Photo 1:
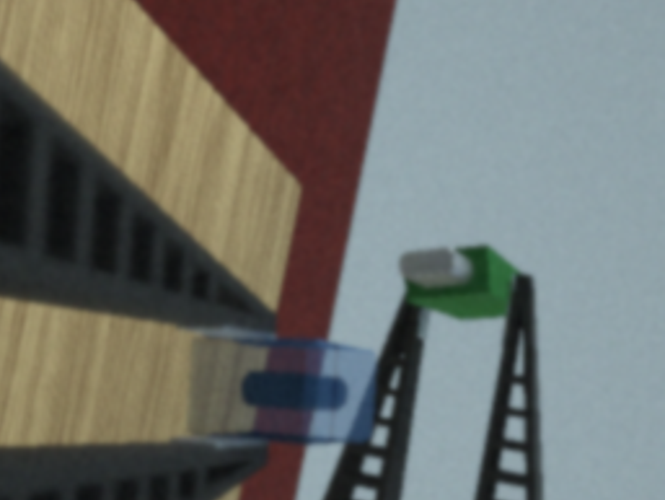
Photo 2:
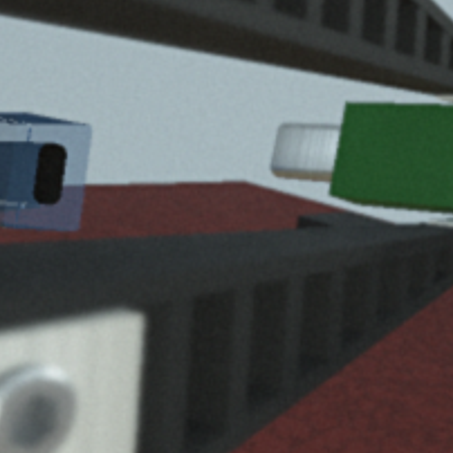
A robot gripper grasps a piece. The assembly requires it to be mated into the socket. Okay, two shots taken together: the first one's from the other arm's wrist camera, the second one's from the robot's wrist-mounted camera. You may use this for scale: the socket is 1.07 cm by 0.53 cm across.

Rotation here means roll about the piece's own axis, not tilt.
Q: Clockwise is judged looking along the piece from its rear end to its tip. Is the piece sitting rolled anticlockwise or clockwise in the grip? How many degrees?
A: clockwise, 11.6 degrees
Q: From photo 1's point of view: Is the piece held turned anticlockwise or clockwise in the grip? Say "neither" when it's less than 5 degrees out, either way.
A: anticlockwise
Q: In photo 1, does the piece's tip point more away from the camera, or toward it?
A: toward
